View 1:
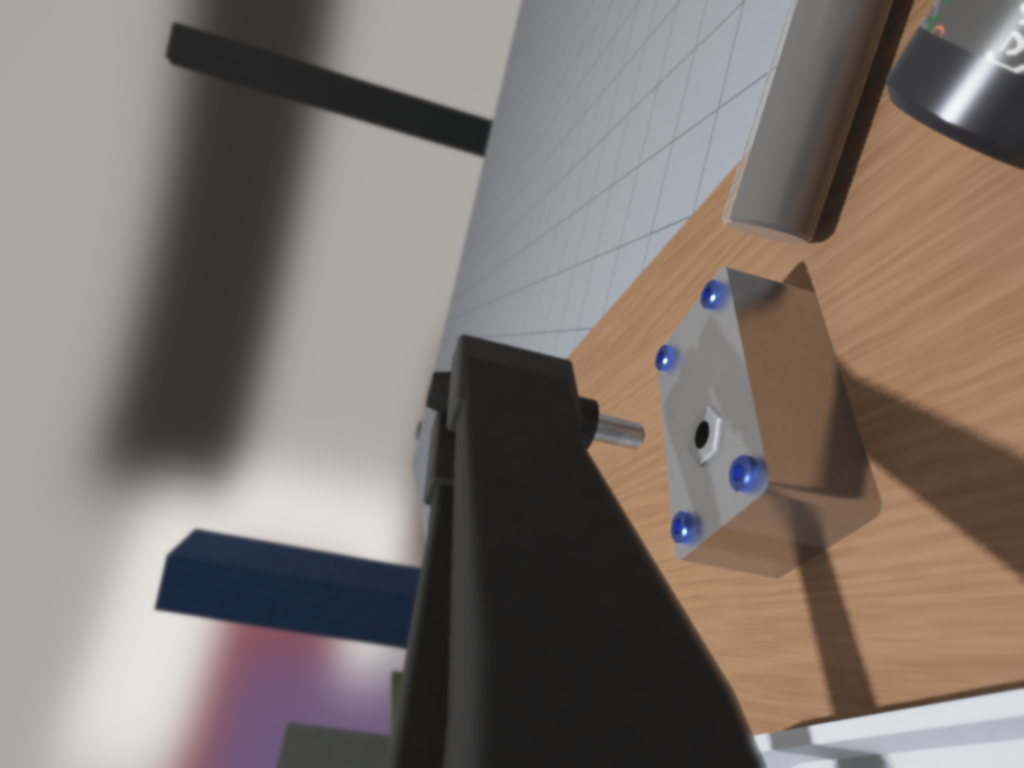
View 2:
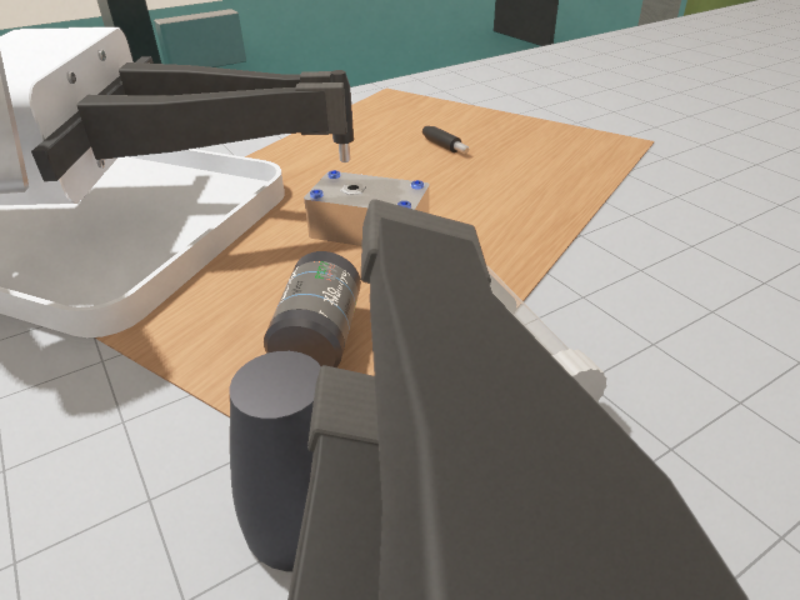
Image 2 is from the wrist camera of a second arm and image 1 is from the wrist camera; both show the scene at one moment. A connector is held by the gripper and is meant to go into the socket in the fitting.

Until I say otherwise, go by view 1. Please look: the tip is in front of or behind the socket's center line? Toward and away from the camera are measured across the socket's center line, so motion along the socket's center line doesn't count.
In front
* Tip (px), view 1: (640, 437)
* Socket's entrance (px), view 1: (702, 434)
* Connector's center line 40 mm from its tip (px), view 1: (445, 392)
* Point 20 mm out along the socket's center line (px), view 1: (612, 413)
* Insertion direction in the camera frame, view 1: [0.96, 0.22, 0.19]
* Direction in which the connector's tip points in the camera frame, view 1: [0.96, 0.22, 0.19]
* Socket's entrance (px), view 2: (353, 187)
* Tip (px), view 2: (345, 161)
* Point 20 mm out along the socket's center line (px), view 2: (350, 150)
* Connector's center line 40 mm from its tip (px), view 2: (338, 79)
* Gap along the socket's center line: 13.6 mm
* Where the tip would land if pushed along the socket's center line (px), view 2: (347, 186)
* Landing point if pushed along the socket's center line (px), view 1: (702, 451)
